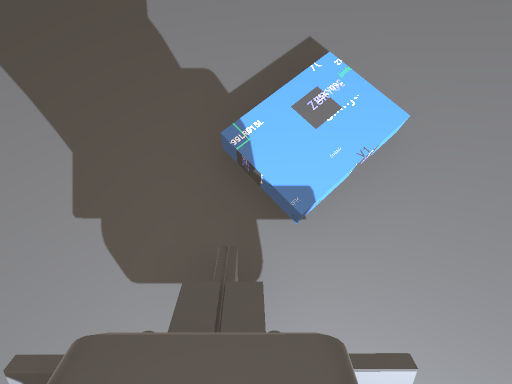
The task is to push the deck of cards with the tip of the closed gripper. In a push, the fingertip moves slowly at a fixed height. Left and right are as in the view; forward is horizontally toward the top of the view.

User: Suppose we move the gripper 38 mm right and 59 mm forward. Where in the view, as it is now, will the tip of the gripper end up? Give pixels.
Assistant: (300, 155)

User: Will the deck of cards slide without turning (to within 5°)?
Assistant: Yes.
